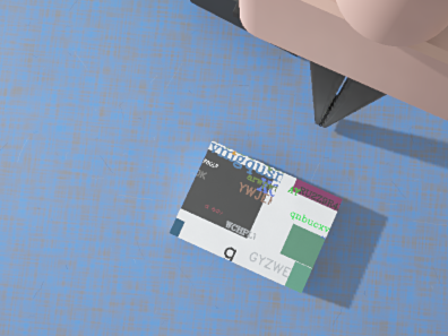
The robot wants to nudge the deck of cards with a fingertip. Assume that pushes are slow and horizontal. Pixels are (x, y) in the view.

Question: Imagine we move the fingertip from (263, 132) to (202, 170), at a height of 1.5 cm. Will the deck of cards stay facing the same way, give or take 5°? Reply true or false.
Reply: false
